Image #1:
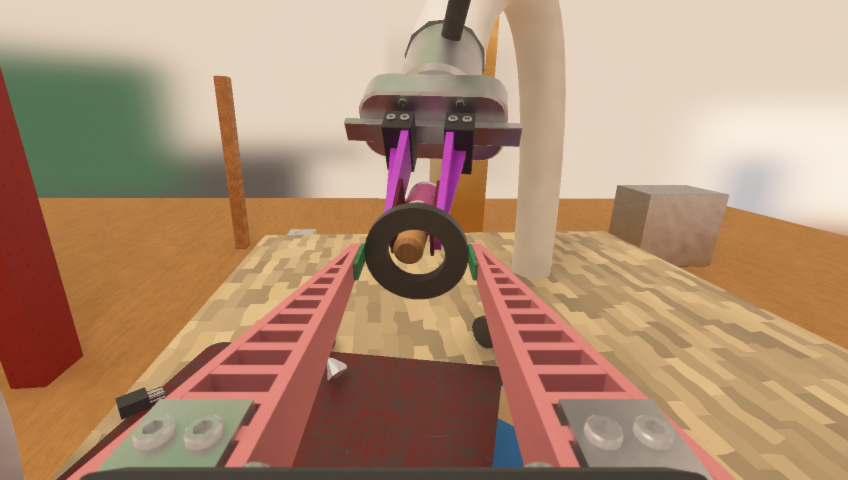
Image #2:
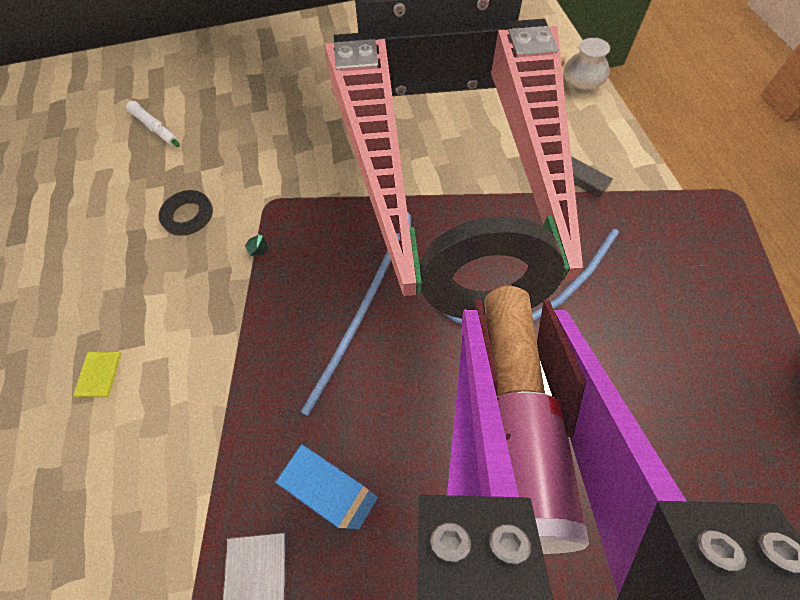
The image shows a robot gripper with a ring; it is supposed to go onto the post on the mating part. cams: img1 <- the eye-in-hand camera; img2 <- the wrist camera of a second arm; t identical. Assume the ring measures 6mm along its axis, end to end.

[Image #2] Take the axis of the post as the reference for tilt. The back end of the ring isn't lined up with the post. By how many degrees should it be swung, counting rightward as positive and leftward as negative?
+2°
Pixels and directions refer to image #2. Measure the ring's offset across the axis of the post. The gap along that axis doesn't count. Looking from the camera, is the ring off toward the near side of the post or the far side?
Near side
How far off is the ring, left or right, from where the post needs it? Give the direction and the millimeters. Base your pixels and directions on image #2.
4 mm left
